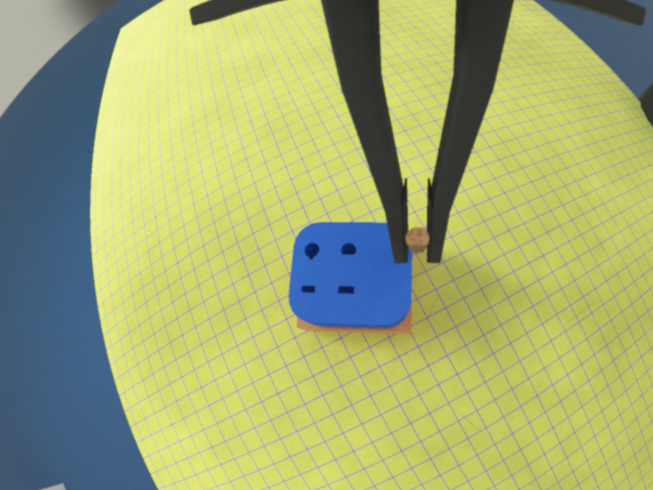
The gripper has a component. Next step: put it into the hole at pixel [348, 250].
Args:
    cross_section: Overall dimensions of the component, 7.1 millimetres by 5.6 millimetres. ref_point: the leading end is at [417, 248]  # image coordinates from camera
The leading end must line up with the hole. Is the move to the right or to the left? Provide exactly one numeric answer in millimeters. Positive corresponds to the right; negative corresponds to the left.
-33.0

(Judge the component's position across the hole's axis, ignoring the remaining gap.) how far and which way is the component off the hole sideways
33.0 mm right

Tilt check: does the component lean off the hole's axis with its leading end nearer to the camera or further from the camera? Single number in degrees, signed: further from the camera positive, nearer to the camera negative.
16

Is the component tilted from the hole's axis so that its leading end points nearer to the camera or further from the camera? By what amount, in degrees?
Further, 16°

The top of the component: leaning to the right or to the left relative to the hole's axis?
Left

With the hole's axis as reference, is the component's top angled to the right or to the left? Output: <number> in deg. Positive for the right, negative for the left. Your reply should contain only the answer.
-6

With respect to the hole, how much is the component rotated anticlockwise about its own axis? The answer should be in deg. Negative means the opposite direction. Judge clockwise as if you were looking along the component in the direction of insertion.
1

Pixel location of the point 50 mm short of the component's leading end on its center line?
[417, 239]

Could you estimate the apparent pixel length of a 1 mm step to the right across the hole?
2.1

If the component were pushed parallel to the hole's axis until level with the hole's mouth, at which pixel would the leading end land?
[417, 248]
